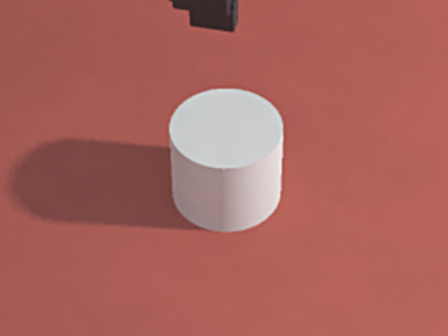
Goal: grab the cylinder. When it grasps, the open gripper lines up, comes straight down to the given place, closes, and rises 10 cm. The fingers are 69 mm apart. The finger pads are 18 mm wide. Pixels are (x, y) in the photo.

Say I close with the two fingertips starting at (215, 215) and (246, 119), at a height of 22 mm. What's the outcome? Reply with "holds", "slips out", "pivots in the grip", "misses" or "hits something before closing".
holds
